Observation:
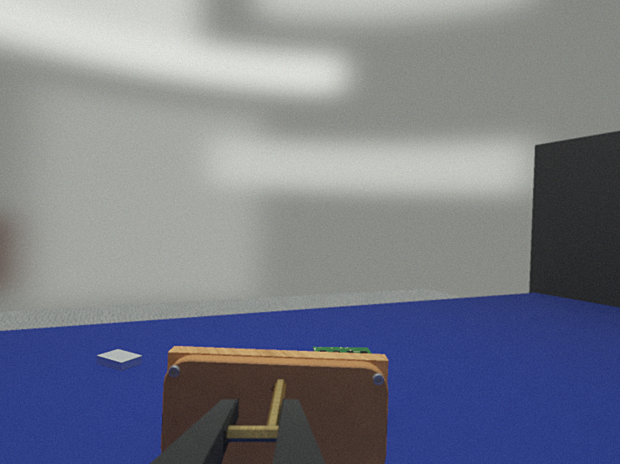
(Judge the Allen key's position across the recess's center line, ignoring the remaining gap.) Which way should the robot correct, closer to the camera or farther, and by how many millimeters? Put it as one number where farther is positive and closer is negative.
+8.0 mm
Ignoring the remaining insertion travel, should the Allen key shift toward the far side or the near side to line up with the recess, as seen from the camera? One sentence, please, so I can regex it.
It should shift toward the far side.
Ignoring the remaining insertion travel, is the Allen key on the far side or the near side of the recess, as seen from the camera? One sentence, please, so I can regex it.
It is on the near side.
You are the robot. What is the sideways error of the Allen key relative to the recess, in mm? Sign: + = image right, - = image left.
+1.2 mm
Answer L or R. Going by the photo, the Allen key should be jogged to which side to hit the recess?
L
